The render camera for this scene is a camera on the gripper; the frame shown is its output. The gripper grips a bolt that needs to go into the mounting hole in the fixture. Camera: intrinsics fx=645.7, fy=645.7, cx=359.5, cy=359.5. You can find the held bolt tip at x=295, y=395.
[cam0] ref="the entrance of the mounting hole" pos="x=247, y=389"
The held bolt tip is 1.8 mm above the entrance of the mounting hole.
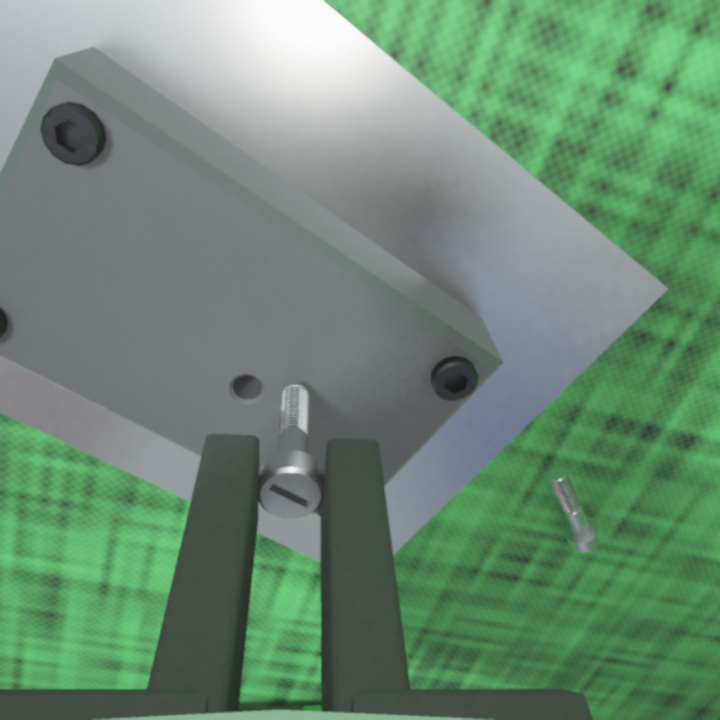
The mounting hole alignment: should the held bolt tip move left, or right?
Left
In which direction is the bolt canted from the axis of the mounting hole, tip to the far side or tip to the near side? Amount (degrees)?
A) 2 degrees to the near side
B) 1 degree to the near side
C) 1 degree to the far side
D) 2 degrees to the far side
D
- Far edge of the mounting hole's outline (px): x=246, y=401
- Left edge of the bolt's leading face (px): x=281, y=394
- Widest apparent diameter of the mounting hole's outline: 30 px
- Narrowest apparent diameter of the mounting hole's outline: 24 px
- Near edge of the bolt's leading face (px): x=297, y=383
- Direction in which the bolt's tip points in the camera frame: [-0.06, -0.47, 0.88]
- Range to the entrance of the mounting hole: 9.5 cm
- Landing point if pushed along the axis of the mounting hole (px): x=295, y=388
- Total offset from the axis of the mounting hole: 7.0 mm
